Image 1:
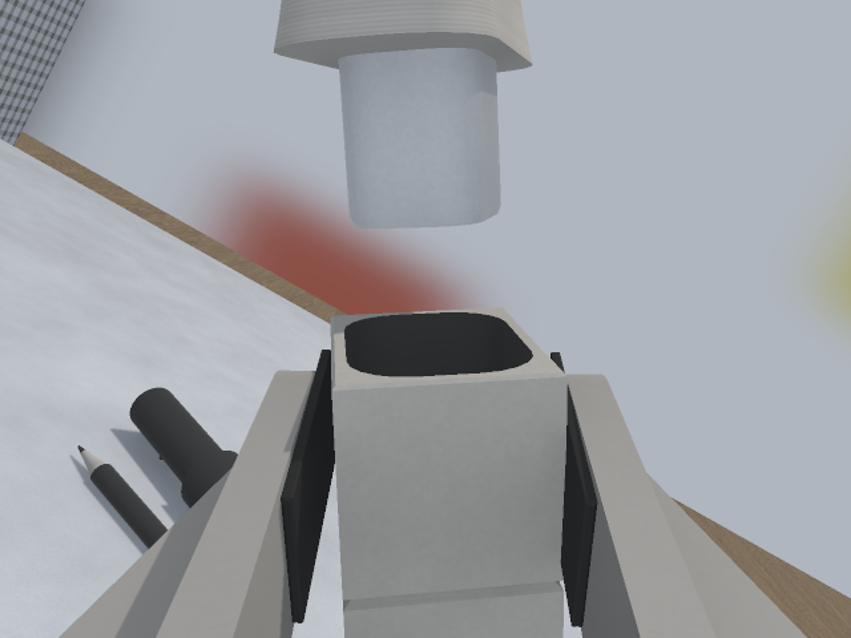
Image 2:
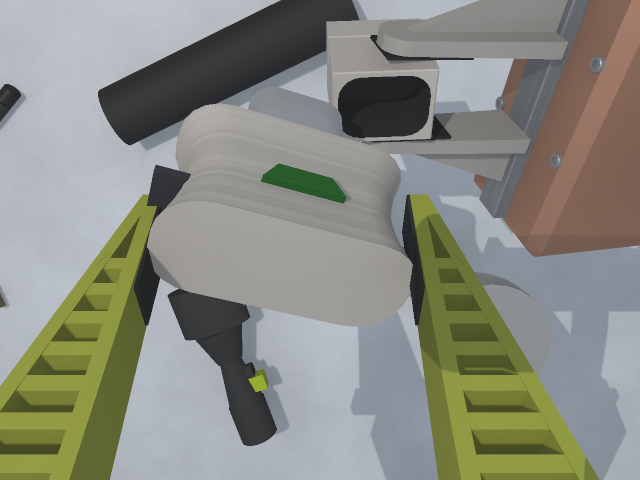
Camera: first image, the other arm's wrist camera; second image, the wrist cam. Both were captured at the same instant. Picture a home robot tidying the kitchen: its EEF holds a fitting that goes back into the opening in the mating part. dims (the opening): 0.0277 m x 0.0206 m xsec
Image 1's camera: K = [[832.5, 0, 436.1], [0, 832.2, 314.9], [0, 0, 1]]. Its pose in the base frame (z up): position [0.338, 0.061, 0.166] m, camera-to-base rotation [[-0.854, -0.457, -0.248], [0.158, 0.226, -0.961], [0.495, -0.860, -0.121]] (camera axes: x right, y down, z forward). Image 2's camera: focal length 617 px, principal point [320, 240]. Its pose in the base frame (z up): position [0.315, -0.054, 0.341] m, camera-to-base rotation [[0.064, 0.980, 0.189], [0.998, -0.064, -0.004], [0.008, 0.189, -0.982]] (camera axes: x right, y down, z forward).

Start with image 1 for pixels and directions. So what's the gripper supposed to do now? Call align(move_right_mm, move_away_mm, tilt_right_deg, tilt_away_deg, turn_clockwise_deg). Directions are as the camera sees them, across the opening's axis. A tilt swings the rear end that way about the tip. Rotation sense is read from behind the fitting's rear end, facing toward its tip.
align(0.0, -27.5, 2, -2, -20)
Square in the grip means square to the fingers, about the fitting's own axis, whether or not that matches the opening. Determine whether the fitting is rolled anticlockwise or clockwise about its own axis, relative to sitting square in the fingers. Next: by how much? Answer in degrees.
19 degrees clockwise
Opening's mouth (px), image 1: [432, 340]
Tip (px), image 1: [429, 219]
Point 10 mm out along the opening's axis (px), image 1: [430, 256]
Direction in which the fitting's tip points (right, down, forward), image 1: [0.05, 0.98, 0.20]
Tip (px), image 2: [292, 121]
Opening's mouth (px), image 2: [383, 107]
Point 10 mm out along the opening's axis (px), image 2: [387, 125]
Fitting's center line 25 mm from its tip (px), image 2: [289, 175]
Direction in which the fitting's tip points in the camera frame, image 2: [0.00, -0.69, 0.72]
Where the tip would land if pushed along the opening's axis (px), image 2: [292, 102]
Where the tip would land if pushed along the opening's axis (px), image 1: [431, 292]
